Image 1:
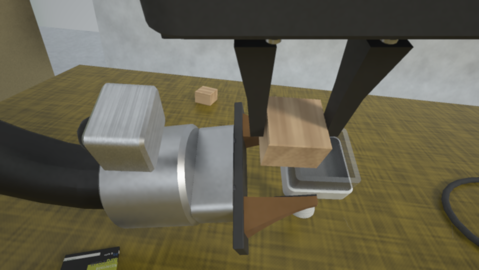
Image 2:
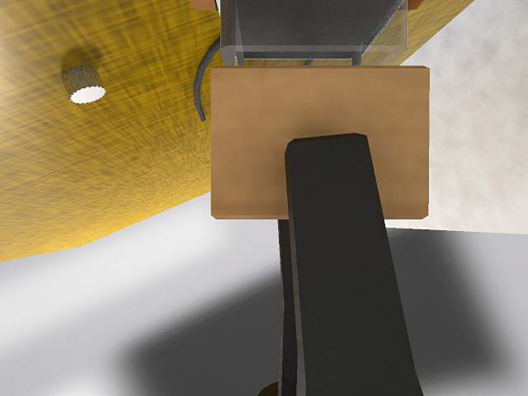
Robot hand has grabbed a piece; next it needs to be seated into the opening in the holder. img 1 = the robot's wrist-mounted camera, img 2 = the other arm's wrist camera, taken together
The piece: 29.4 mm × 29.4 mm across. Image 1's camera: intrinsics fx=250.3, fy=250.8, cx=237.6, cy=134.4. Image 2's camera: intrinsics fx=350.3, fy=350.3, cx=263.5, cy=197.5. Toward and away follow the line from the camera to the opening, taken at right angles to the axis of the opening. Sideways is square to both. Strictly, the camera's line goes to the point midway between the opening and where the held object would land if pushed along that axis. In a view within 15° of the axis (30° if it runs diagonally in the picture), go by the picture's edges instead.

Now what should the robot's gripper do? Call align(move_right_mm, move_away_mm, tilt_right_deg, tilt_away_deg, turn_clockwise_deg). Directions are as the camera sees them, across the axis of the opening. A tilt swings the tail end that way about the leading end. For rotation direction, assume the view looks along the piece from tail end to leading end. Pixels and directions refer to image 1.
align(20.3, 17.2, 0, 0, 0)
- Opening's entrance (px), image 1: (323, 152)
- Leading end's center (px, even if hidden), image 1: (285, 143)
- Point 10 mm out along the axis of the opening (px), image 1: (330, 143)
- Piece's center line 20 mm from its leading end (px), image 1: (296, 121)
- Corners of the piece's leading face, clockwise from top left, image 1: (258, 120), (306, 123), (314, 167), (261, 165)
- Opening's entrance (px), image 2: (304, 77)
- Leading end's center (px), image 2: (306, 94)
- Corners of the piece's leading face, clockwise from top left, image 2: (215, 65), (423, 65), (364, 112), (233, 112)
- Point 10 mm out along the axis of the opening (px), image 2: (304, 117)
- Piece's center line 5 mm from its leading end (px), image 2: (306, 123)
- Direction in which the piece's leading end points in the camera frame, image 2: [0.00, -1.00, -0.02]
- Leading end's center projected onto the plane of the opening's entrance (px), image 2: (306, 27)
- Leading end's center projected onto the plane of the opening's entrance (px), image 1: (280, 153)
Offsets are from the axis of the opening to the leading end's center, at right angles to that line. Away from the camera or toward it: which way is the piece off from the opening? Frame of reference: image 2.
toward
